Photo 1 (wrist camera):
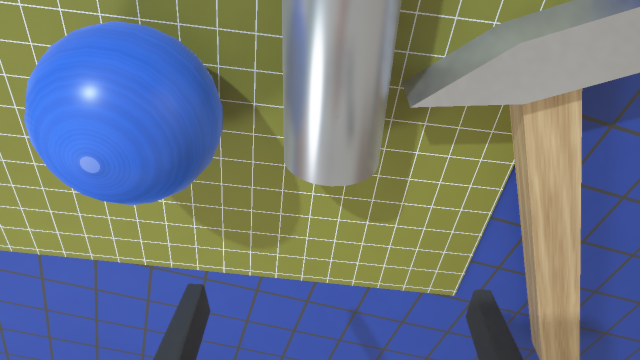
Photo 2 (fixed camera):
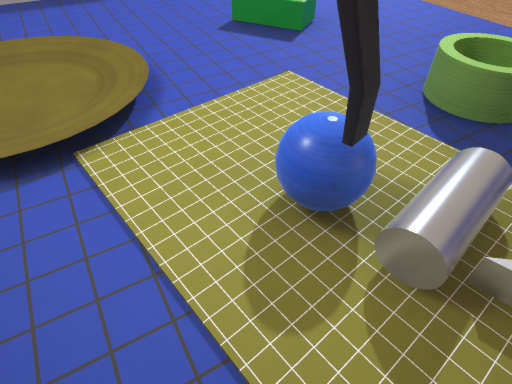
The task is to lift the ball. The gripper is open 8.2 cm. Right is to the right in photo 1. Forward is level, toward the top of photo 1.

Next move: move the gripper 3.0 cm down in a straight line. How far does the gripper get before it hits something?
All the way
